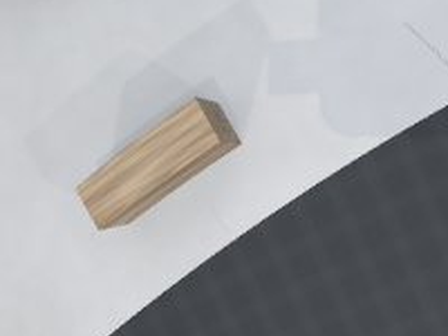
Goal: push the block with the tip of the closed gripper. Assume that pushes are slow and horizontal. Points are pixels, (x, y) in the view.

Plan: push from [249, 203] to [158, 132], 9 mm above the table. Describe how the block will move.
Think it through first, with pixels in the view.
In the view, it goes mostly left.
The center of mass is at [157, 164]. Projected to the push's height, it's at [164, 164].
The push's line passes above the center of mass.
Pushing left, above the center of mass, turns it counterclockwise.
Answer: It slides, and turns counterclockwise by about 55° (seen from above).
